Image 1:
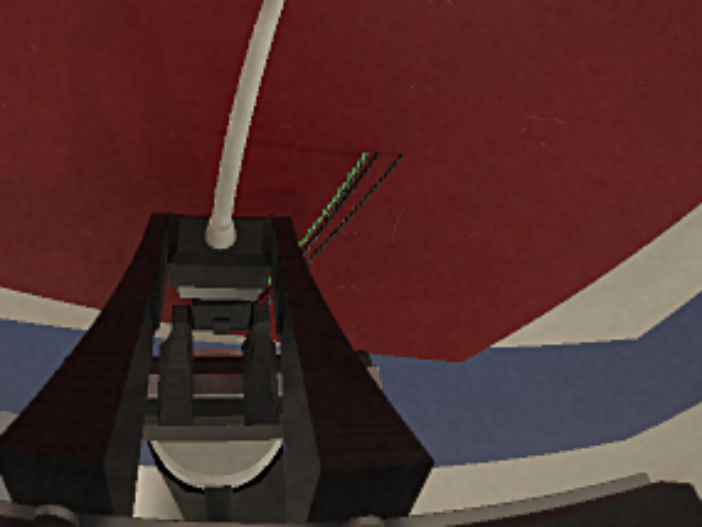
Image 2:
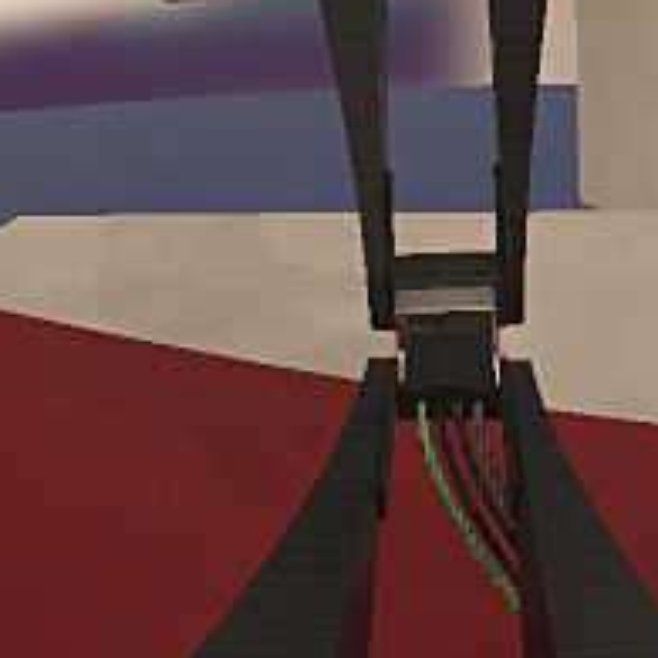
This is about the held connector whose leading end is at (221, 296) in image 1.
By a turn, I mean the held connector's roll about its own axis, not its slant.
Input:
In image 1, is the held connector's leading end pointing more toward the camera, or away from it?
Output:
toward

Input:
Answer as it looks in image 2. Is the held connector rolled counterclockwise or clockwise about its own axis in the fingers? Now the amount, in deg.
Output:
0°

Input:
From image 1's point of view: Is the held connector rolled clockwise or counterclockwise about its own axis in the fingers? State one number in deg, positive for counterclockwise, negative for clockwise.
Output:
0

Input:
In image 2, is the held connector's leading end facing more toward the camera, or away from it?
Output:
away

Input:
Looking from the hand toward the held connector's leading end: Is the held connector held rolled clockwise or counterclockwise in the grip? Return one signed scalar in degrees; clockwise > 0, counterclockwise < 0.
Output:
0
